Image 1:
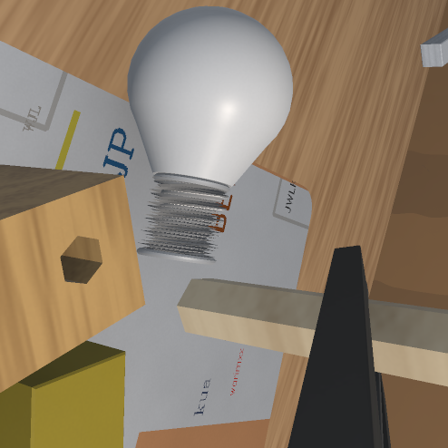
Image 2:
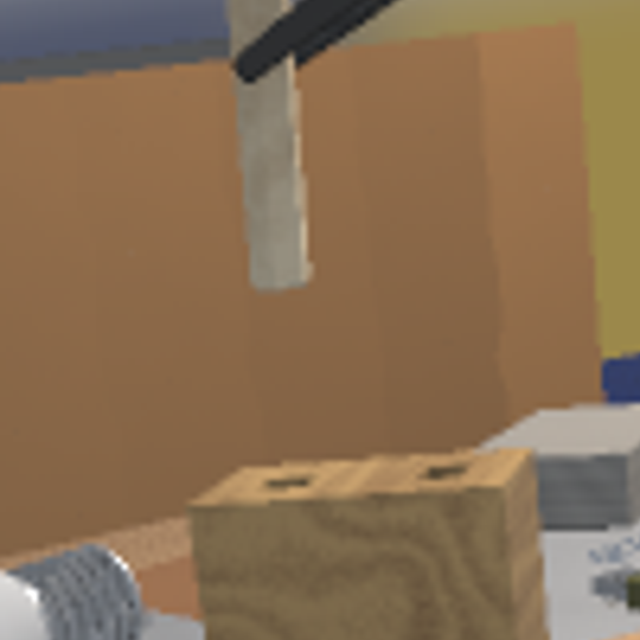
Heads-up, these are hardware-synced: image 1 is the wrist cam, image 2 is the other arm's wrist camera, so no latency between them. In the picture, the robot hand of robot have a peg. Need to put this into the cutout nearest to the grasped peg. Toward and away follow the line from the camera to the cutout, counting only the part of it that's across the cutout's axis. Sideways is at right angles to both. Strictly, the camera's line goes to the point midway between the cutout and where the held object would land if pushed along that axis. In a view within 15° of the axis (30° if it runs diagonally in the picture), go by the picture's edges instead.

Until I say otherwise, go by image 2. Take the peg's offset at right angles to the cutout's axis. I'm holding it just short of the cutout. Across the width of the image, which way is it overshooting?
To the right.
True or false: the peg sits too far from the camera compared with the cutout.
True
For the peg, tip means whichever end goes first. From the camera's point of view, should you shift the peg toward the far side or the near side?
The near side
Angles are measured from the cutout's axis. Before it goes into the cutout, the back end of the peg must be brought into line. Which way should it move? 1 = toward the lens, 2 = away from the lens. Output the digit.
2
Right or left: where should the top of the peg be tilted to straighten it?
left
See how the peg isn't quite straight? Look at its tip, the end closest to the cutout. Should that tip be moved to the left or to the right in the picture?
Right
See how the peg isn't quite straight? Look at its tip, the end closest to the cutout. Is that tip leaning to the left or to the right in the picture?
Left
